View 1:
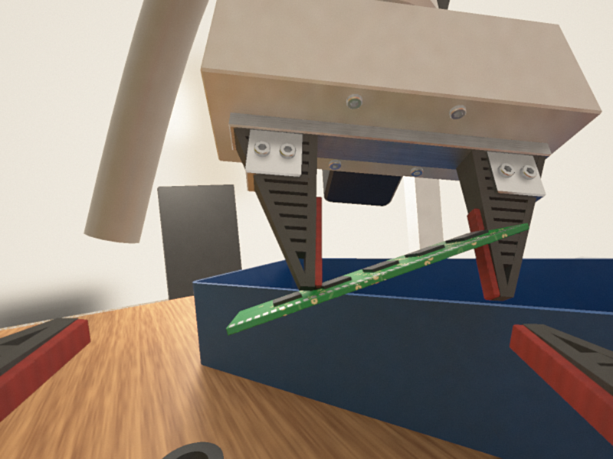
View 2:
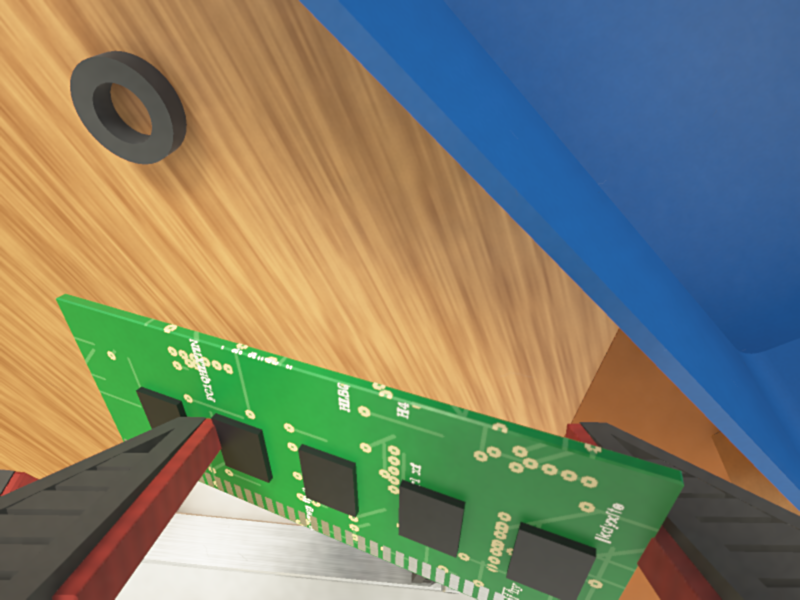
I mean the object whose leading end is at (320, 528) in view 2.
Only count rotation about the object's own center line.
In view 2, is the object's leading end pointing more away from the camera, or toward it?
away
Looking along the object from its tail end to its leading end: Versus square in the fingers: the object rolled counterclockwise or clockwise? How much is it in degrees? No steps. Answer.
clockwise, 22°
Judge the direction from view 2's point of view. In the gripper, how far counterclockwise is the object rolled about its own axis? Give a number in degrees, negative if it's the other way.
-22
